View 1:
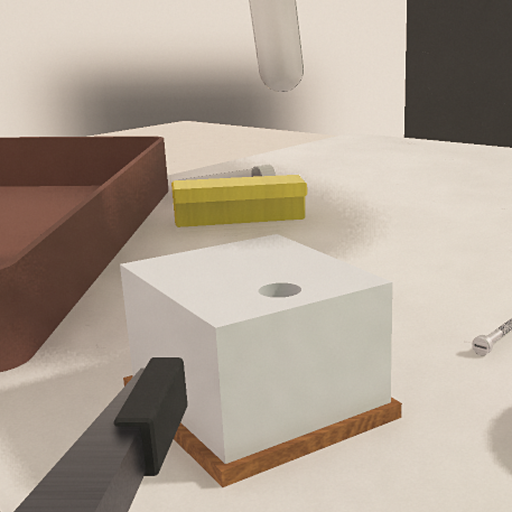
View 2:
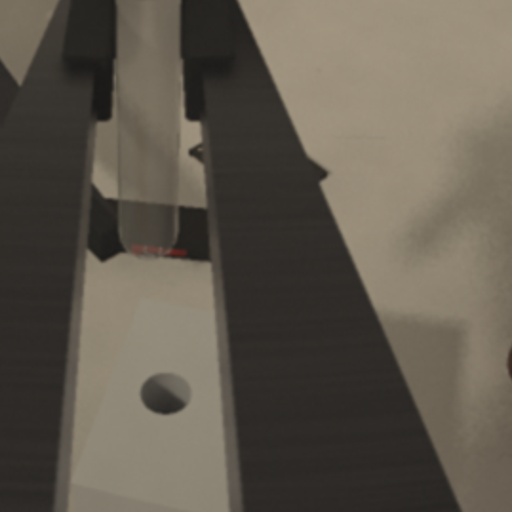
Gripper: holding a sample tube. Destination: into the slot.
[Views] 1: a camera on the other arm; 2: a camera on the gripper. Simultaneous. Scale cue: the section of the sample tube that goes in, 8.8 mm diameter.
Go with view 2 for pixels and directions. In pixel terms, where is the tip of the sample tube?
[148, 252]

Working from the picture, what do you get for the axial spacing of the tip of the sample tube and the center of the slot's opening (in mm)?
42.3 mm

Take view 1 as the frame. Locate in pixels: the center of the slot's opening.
[279, 290]

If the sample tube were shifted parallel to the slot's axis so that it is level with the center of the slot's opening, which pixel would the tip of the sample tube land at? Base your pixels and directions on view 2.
[149, 394]

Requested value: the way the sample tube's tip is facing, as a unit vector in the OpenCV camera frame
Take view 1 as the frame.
[0.08, 0.89, 0.45]

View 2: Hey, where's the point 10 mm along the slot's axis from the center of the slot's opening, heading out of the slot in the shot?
[166, 364]

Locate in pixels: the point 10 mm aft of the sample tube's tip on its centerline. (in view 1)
[277, 38]

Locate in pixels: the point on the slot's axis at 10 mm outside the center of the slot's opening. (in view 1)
[278, 246]

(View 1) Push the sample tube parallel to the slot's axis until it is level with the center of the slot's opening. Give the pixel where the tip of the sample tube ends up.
[291, 292]

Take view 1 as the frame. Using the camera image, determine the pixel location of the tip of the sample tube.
[284, 91]

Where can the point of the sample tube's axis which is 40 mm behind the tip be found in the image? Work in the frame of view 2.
[148, 26]

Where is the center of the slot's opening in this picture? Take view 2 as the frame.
[165, 393]

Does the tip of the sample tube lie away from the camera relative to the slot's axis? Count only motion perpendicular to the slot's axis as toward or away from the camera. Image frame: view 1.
No

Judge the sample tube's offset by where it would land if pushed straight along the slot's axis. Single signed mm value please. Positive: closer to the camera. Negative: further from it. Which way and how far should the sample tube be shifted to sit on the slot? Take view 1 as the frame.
-1.8

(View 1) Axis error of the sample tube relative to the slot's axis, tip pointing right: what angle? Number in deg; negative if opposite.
5.5

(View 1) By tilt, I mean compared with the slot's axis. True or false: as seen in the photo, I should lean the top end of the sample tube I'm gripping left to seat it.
False

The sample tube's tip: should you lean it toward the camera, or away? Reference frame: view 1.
toward

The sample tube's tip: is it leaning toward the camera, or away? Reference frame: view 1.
away

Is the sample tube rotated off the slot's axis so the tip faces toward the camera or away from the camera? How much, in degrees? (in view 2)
Toward, 7.8°

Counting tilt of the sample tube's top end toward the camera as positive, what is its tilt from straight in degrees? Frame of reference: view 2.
-7.8°
